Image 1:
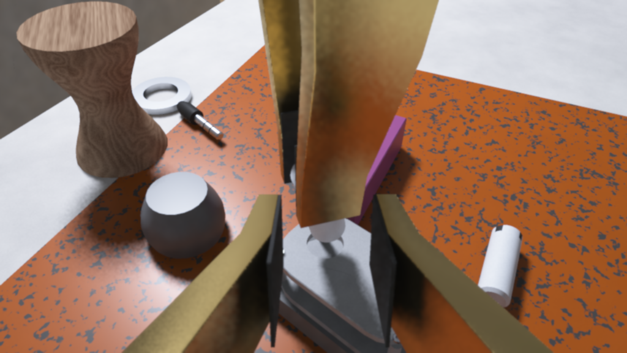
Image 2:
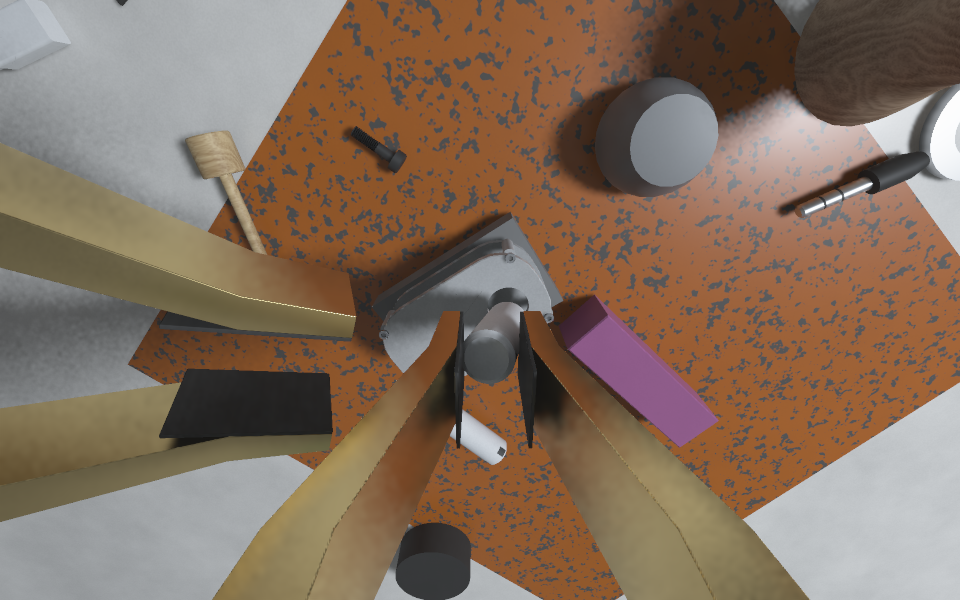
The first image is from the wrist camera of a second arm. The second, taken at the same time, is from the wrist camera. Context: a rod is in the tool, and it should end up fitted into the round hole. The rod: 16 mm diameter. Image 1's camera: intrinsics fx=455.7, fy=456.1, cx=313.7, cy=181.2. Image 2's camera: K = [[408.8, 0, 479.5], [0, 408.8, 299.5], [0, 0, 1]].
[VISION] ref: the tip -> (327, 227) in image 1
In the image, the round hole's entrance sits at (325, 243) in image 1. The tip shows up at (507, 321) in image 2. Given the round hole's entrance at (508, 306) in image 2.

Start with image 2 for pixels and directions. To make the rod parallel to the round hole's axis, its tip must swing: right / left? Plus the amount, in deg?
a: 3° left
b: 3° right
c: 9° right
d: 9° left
d

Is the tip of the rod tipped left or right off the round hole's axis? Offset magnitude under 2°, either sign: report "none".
Right

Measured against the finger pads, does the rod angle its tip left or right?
Right

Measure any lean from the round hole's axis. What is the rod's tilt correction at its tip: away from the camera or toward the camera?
The tip needs 15° toward the camera.

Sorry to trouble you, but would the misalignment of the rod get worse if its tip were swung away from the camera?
Yes

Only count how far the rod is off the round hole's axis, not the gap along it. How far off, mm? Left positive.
1 mm

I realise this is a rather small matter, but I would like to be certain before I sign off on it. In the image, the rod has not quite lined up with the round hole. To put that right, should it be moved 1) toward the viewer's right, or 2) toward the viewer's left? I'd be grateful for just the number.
1

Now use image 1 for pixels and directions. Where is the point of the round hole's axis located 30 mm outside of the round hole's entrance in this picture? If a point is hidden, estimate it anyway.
(327, 198)

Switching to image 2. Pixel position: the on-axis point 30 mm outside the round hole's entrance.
(513, 342)

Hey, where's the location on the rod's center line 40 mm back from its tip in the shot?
(490, 351)

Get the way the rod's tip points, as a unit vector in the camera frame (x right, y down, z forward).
[0.19, -0.17, 0.97]

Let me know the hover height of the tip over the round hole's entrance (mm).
12 mm

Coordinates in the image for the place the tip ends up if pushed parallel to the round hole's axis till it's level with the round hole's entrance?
(505, 308)

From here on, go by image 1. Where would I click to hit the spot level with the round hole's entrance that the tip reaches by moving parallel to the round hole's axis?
(327, 244)

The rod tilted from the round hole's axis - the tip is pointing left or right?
Right

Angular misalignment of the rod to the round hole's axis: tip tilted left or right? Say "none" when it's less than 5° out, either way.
Right
